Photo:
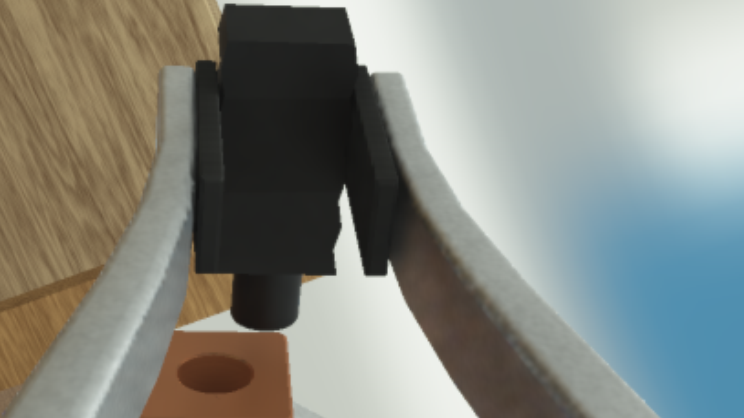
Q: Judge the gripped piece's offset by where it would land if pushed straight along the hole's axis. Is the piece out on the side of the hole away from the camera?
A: Yes
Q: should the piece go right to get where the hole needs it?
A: no
